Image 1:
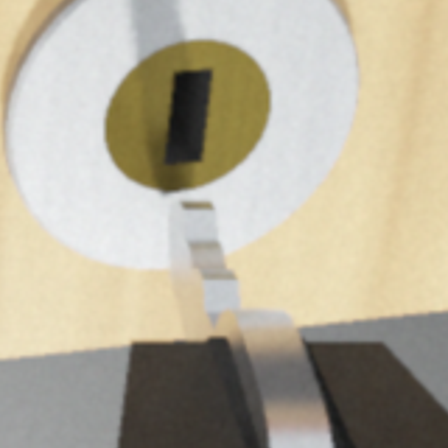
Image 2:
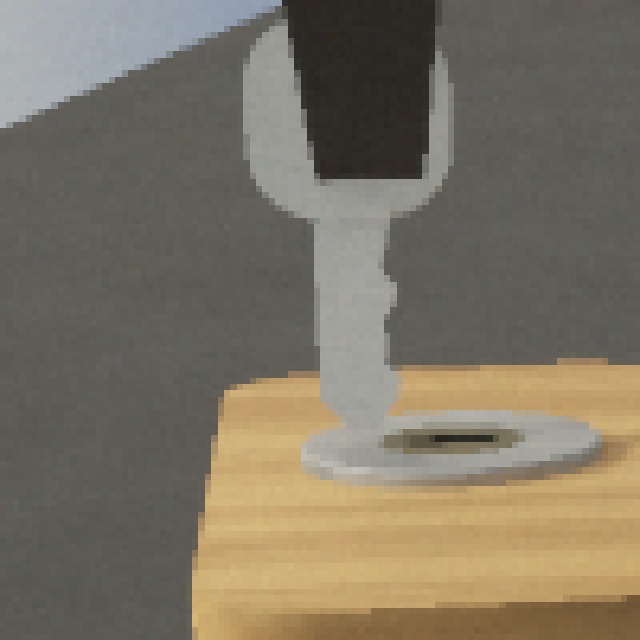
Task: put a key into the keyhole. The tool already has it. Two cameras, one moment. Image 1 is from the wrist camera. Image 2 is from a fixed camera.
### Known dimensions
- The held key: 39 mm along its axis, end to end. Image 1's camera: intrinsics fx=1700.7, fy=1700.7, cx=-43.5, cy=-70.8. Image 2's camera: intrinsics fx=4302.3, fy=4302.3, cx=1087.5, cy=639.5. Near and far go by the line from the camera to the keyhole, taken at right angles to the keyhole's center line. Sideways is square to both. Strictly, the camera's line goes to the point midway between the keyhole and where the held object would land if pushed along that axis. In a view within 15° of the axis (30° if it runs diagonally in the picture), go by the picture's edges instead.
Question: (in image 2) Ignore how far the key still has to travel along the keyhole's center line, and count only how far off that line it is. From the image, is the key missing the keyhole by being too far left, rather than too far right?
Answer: Yes
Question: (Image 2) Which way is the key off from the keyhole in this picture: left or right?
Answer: left
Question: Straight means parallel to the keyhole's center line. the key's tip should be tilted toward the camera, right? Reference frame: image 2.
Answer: no
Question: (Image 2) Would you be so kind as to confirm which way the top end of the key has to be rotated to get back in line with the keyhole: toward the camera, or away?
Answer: Toward
